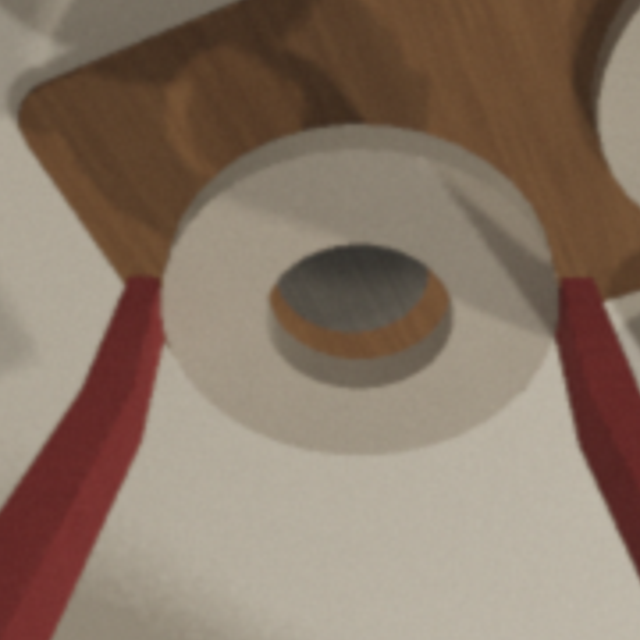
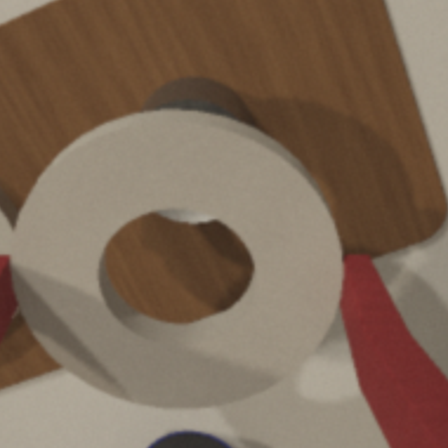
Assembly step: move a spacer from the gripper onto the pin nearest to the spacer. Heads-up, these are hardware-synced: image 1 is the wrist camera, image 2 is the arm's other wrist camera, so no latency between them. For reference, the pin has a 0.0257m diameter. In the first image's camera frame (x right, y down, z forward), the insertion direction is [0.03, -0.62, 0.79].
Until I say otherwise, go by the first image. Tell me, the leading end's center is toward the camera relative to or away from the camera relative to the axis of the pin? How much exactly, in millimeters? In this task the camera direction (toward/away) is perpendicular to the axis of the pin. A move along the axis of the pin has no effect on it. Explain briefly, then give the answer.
The first image: leading end at (358, 291), pin at (351, 273)
The second image: leading end at (180, 261), pin at (191, 163)
Let g be the gap along the axis, d the offset away from the first image's camera, and s the offset to the right in the first image
s ≈ 1.1 mm
In the first image it looks 2.6 mm out along the axis: 0.61 g + 0.79 d = 2.6
In the second image it looks 17.4 mm out along the axis: 0.37 g - 0.91 d + 0.16 s = 17.4
Solving: g = 18.8 mm, d = -11.3 mm
Answer: 11.3 mm toward

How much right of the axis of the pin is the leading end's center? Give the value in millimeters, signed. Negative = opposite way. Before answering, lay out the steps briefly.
Leading end at (358, 291), pin at (351, 273)
Gap along the axis ≈ 18.8 mm
Pushed straight on, it lands at (358, 218)
Its miss has a component of 6.7 px right
Scale that way ≈ 6.13 px/mm
Offset = 6.7 / 6.13 = 1.1 mm
Answer: 1.1

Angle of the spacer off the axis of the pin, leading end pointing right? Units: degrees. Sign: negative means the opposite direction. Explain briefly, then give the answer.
Leading end at (358, 291)
10 mm back along its center line: (358, 336)
If it were straight, that would be at (358, 336)
The difference has a component of 0.2 px left
At about 7.21 px/mm, that's 0.2 / 7.21 = 0.0 mm
Its back end leans asin(0.0 / 10) = 0° that way
Answer: 0
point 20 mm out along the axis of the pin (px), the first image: (351, 354)
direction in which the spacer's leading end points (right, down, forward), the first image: [0.03, -0.62, 0.79]
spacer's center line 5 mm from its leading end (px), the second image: (178, 275)
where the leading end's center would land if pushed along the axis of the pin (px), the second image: (187, 215)
